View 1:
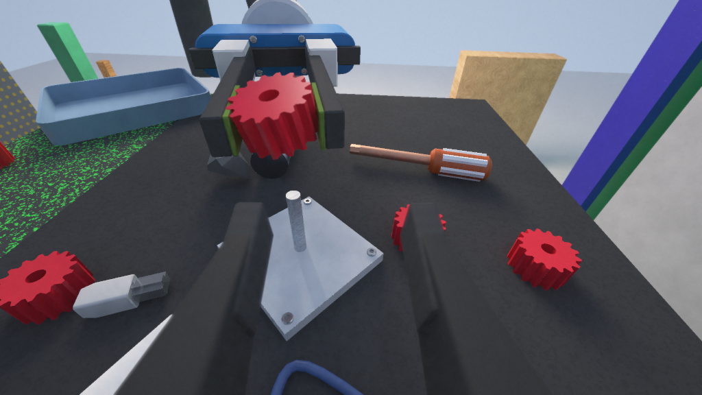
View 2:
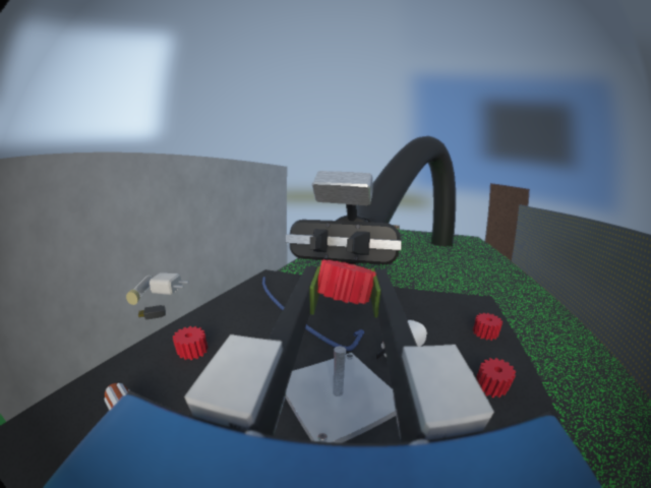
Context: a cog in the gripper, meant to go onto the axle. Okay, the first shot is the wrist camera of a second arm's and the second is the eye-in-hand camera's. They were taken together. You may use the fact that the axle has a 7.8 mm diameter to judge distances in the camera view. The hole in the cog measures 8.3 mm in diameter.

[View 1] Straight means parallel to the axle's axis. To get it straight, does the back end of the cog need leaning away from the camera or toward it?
Away from the camera

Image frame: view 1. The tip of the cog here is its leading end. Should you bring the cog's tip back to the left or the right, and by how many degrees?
The left, 11°

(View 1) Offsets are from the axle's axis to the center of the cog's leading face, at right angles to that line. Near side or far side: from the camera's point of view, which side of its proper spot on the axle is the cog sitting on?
Near side

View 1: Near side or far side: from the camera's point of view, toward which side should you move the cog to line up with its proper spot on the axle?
Far side

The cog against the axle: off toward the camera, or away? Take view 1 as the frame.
toward the camera
